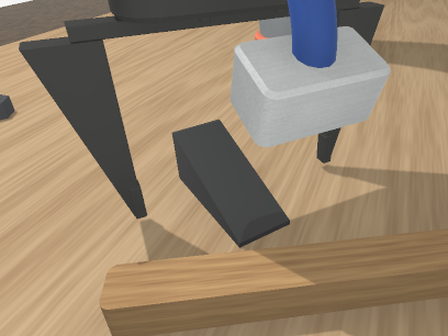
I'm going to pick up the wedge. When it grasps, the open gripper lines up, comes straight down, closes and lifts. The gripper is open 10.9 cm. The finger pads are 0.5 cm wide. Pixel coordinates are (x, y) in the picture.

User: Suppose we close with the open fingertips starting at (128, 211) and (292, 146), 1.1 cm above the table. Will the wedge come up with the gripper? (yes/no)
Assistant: yes
